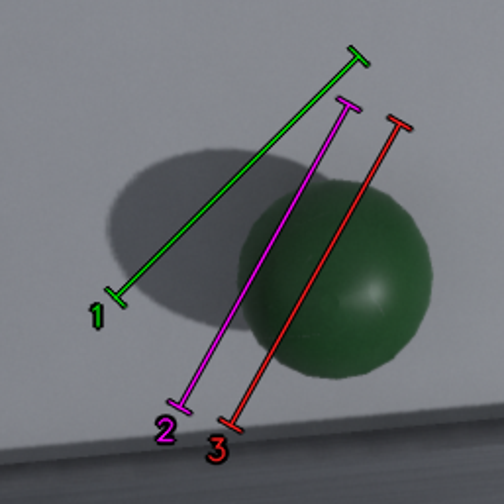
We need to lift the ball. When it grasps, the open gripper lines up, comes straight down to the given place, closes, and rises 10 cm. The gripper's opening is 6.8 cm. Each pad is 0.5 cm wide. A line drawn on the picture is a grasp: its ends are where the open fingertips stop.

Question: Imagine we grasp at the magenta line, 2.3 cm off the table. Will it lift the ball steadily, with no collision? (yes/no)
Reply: no
